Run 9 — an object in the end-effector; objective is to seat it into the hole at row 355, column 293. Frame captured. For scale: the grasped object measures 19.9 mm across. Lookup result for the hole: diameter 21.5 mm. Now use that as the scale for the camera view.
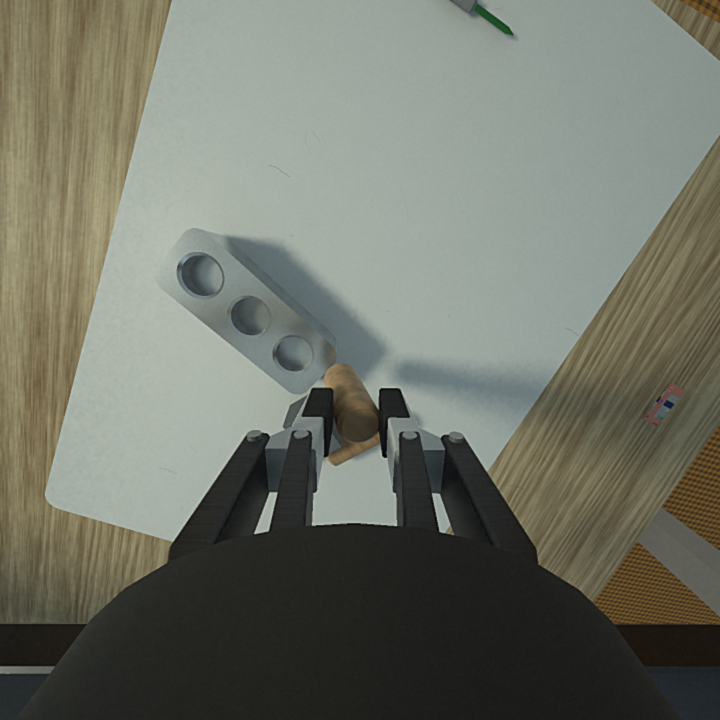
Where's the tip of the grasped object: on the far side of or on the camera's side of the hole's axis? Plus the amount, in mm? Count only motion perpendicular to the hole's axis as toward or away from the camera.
6.5 mm to the far side
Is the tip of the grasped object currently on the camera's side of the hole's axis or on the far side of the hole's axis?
far side
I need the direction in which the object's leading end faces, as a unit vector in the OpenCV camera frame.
[-0.21, -0.29, 0.93]
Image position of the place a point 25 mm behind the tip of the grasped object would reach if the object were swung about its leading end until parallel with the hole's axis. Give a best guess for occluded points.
(340, 394)
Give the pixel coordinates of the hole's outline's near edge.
(296, 338)
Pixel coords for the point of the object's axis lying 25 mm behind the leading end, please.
(347, 394)
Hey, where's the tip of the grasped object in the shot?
(340, 378)
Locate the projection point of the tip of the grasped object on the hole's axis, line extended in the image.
(292, 357)
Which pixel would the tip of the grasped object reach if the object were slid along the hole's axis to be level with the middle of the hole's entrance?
(340, 375)
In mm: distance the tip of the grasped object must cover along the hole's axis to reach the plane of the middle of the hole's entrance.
5.0 mm
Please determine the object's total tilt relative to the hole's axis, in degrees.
8
